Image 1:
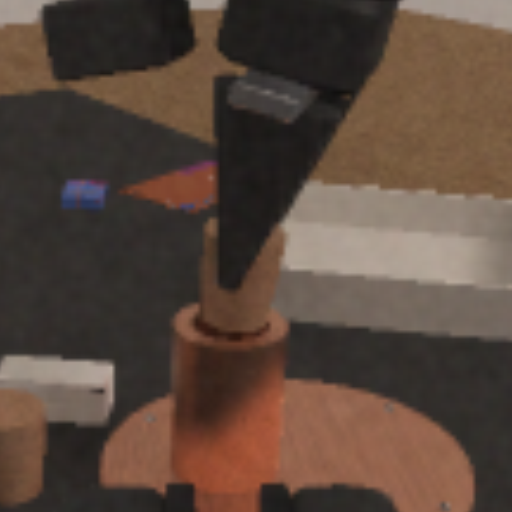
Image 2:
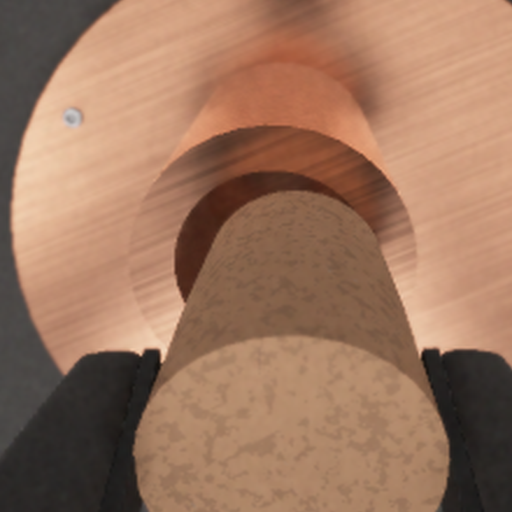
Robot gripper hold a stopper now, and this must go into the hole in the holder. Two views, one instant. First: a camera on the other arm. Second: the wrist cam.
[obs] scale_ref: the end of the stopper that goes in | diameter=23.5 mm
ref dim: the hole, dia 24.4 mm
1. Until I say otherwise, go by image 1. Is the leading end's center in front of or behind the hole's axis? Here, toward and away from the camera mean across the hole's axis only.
behind
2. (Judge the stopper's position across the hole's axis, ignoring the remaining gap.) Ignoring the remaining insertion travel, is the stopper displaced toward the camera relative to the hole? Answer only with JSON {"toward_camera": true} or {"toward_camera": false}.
{"toward_camera": false}
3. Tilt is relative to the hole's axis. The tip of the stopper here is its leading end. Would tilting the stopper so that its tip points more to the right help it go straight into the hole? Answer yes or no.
yes
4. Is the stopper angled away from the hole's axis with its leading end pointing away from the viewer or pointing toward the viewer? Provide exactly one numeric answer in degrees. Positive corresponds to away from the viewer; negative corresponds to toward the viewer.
2.1
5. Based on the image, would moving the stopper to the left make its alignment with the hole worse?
No
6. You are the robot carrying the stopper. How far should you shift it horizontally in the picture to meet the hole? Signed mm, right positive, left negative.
-0.7 mm
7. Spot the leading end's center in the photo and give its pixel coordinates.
(233, 316)
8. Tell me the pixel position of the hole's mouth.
(230, 323)
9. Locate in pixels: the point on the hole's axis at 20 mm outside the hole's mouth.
(233, 263)
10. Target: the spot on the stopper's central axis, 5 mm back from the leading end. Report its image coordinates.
(235, 302)
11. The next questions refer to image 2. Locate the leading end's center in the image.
(295, 269)
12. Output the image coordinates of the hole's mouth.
(273, 265)
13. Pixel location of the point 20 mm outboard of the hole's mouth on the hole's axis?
(265, 360)
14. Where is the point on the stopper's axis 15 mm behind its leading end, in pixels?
(294, 351)
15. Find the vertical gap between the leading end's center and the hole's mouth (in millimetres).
1.2
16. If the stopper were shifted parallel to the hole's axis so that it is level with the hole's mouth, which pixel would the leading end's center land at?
(295, 265)
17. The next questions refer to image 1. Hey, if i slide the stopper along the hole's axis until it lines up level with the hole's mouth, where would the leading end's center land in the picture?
(233, 319)
